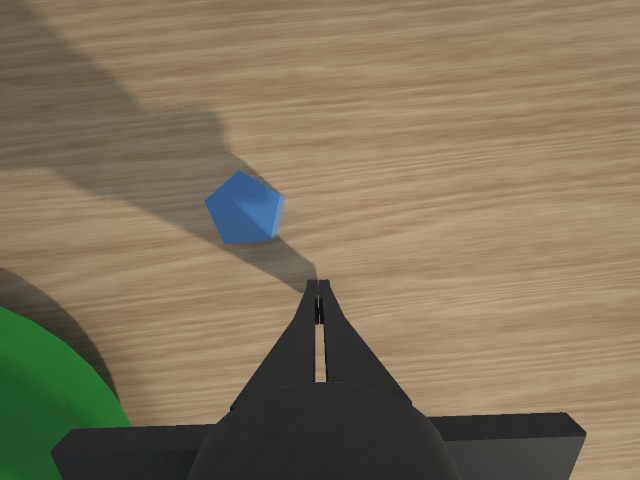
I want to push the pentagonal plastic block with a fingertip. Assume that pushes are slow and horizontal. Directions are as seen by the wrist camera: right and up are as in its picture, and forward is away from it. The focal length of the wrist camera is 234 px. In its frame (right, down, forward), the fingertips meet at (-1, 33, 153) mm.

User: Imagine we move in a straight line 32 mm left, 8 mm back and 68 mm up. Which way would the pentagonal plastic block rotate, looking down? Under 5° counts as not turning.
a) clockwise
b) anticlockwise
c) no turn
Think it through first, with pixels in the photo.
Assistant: The push goes from (318, 291) to (266, 183).
In the photo, it goes mostly up.
The center of mass is at (249, 210).
The push's line passes right of the center of mass.
Pushing up, right of the center of mass, turns it counterclockwise.
Answer: b
